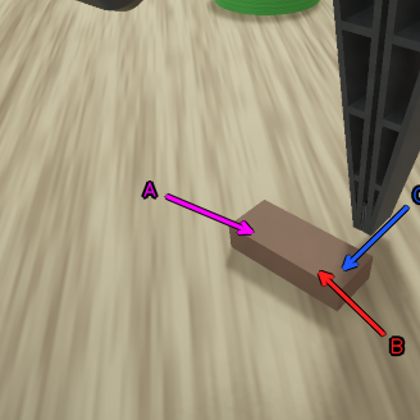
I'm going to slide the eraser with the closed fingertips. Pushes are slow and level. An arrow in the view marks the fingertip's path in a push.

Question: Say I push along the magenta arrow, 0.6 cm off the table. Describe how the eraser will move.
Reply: It slides along with almost no turn.
